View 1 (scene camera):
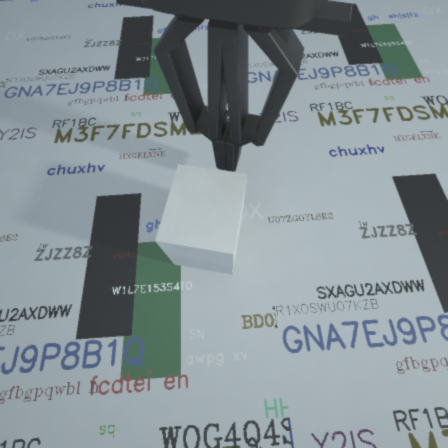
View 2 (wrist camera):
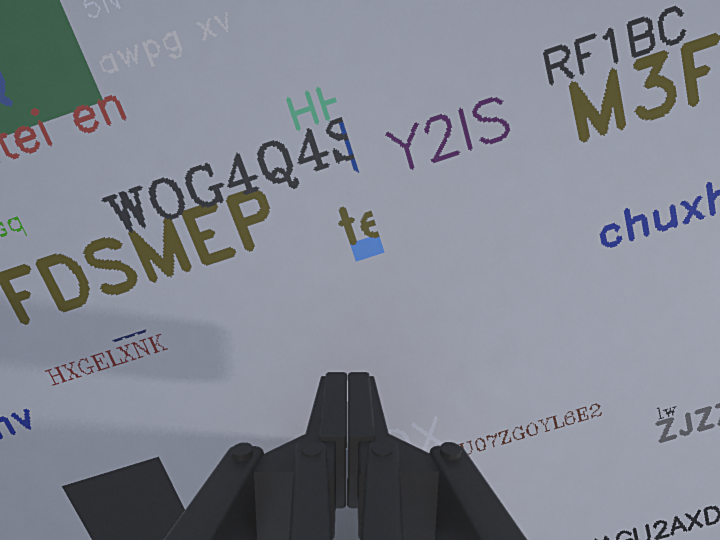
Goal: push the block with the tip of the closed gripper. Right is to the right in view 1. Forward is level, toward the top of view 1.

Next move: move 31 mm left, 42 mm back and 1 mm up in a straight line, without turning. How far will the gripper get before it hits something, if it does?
About 25 mm
